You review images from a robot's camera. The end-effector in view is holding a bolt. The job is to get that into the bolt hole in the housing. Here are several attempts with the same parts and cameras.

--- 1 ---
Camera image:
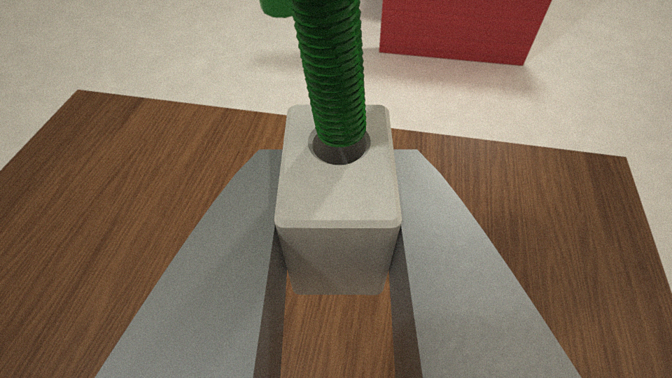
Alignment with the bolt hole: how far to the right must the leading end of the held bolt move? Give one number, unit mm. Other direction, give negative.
-1
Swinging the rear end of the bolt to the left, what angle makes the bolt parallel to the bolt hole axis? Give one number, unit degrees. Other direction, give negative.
-6
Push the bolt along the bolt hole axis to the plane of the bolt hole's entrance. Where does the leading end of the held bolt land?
[341, 136]
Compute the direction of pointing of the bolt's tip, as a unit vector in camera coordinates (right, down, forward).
[0.10, 0.58, 0.81]

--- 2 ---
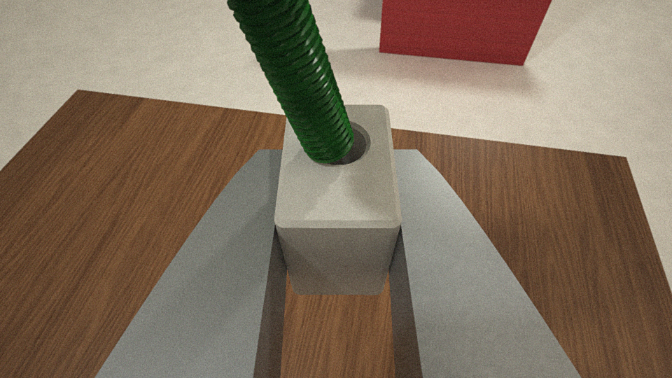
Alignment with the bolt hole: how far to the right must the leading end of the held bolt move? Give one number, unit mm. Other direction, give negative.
2
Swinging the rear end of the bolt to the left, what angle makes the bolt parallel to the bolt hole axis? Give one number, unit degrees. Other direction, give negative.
-14
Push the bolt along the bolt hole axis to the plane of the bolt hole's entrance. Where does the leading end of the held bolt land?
[329, 148]
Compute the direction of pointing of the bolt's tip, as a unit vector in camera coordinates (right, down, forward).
[0.25, 0.52, 0.81]
